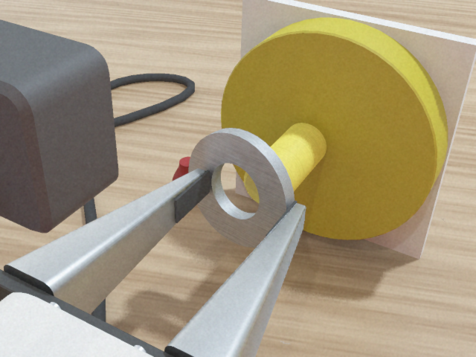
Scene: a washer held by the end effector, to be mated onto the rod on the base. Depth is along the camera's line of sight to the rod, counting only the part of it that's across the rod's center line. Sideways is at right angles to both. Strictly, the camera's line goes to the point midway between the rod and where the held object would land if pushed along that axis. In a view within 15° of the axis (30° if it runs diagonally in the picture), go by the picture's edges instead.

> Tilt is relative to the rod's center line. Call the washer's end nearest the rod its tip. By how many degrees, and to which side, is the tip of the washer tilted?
10° to the right

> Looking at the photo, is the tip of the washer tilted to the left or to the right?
To the right.

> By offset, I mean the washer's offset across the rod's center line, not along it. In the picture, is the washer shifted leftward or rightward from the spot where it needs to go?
It's shifted leftward.
